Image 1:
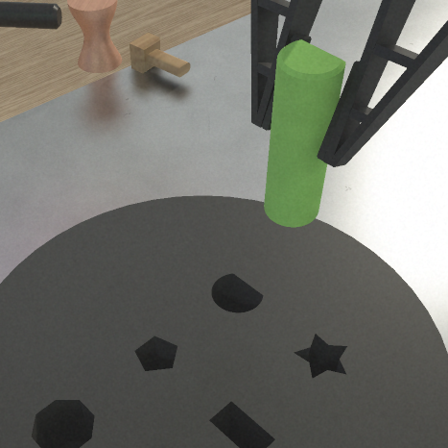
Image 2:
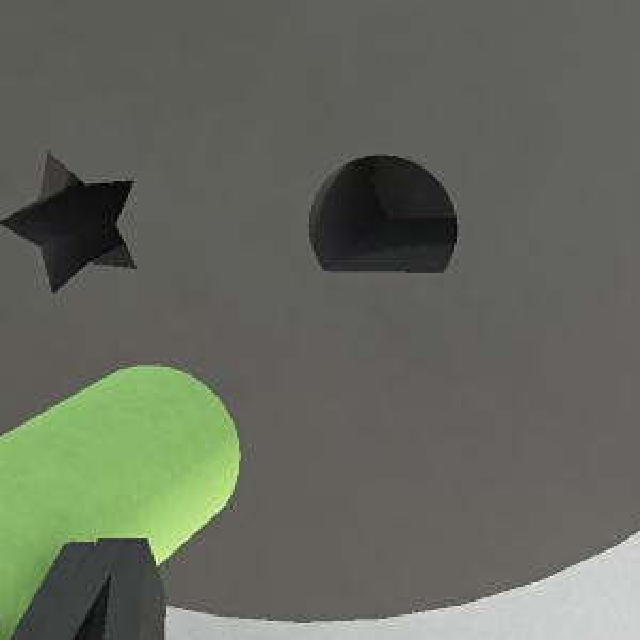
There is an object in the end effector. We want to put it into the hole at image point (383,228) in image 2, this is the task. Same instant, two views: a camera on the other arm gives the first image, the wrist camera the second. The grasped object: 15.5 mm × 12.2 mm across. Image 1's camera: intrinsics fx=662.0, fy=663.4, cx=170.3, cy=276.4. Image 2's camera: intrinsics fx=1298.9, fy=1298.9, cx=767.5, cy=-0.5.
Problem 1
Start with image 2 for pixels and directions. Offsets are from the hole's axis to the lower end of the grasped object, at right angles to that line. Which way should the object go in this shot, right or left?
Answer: It should go right.

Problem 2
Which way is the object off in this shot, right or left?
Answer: It's off to the left.

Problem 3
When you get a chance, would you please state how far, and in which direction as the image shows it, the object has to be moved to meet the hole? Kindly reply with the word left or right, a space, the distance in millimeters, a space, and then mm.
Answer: right 9.3 mm

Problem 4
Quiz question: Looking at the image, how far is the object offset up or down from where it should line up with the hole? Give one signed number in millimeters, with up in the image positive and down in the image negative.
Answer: -10.3 mm

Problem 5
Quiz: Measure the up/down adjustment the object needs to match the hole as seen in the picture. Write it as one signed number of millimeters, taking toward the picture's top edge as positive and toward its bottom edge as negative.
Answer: +10.3 mm

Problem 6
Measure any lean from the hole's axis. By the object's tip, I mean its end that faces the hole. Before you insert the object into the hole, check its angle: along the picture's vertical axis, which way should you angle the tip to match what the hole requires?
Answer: Up

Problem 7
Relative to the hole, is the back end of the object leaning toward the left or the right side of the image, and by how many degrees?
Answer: Toward the left side, 2 degrees
